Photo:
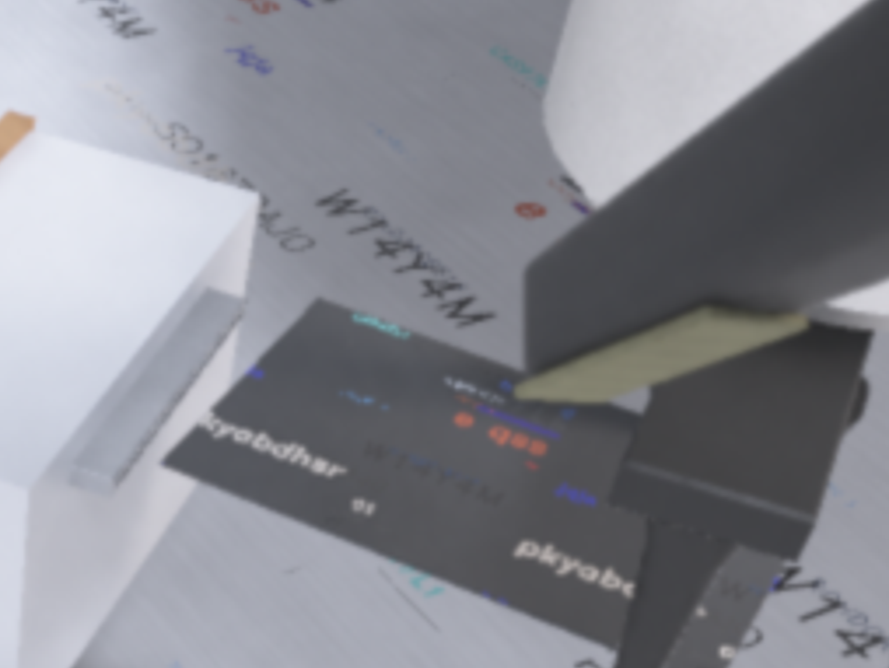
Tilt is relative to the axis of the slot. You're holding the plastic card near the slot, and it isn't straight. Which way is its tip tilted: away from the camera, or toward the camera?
away
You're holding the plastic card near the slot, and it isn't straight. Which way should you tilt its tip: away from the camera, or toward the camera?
toward
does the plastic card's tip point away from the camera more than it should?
yes
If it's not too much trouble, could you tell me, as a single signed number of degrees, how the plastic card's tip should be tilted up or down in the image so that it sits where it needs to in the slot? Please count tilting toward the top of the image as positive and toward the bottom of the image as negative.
-4°
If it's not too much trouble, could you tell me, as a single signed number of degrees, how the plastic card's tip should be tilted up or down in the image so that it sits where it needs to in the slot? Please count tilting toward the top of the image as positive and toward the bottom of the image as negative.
-4°
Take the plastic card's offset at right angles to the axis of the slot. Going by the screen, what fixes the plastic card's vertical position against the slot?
Bring it lower
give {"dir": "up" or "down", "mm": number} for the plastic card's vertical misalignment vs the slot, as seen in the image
{"dir": "up", "mm": 5}
